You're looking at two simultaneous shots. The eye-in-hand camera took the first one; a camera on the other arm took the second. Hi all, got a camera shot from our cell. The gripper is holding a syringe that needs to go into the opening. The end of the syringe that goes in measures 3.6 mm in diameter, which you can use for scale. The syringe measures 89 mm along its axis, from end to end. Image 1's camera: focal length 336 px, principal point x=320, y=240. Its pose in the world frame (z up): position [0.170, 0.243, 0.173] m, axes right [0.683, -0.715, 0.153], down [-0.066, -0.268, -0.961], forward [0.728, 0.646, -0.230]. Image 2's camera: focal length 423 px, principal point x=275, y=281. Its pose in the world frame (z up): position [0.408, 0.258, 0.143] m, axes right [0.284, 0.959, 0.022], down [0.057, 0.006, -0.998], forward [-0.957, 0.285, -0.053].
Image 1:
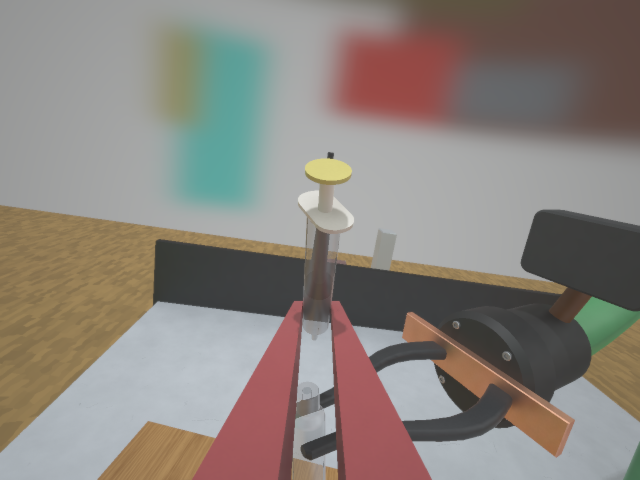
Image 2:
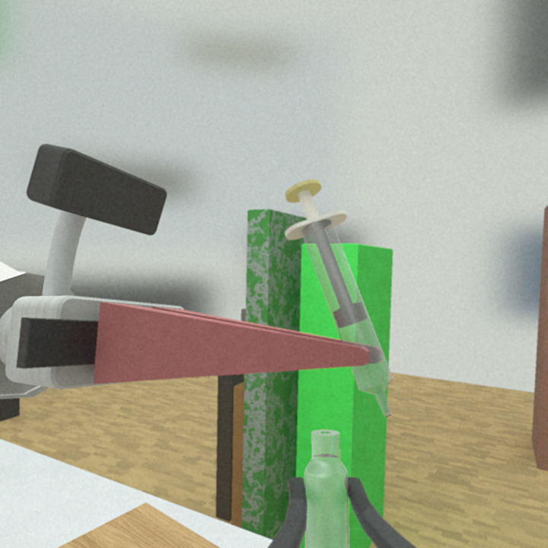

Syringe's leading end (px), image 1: x=314, y=337
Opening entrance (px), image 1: x=307, y=390
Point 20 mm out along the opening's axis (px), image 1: x=306, y=351
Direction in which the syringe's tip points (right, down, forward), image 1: [-0.06, 0.78, 0.63]
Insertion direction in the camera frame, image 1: [0.00, 0.94, 0.34]
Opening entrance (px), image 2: x=325, y=432
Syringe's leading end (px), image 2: x=388, y=415
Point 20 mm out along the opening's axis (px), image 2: x=324, y=377
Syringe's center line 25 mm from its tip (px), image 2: x=361, y=346
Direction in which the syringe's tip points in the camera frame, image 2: [0.31, 0.92, -0.23]
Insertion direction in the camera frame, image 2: [0.00, 0.99, -0.14]
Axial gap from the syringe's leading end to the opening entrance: 8.4 mm
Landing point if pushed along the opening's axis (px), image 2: x=389, y=441
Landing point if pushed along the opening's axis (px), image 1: x=314, y=352
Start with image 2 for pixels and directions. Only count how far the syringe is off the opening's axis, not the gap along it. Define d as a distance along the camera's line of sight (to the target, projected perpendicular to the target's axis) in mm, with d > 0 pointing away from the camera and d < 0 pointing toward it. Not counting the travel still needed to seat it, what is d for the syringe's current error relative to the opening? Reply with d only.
-10.5
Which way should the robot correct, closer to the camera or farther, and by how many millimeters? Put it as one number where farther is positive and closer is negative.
+10.5 mm
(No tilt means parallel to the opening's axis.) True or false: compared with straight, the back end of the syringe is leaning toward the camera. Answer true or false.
false
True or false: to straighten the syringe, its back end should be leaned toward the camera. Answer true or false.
true
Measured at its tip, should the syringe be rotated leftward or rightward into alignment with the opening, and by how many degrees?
Leftward, 19.2°
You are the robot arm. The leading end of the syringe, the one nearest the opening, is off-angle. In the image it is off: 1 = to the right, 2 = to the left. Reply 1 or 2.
1
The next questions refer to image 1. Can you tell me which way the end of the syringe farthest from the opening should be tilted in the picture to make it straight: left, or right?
Left
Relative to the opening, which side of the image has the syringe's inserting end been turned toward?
Left
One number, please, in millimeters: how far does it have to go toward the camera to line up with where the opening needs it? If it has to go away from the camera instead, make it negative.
+24.3 mm
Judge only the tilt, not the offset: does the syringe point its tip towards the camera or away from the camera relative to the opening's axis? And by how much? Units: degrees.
19.1° away
